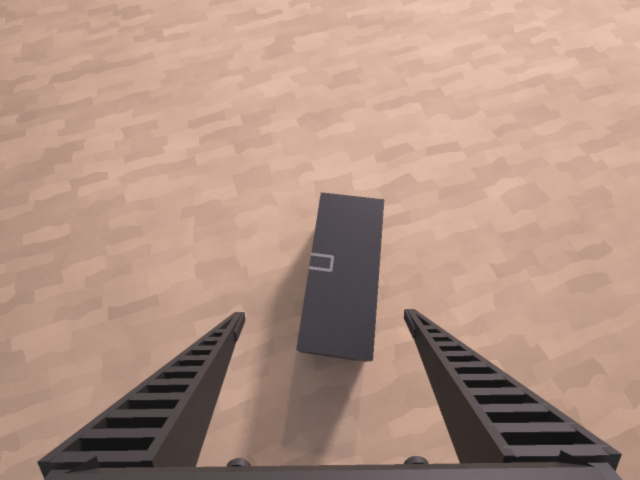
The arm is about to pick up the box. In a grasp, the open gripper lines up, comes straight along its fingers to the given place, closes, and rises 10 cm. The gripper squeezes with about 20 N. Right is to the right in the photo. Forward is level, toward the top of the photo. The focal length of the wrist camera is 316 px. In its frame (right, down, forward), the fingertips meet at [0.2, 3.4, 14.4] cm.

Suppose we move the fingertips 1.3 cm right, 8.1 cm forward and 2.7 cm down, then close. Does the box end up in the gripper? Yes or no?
No

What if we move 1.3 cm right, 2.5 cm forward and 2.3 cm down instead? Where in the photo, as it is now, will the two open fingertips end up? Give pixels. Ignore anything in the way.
[282, 275] and [413, 272]

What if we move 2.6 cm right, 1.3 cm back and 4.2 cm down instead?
[307, 350] and [435, 348]

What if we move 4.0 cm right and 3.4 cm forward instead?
[333, 246] and [479, 243]

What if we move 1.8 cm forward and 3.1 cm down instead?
[260, 292] and [388, 289]
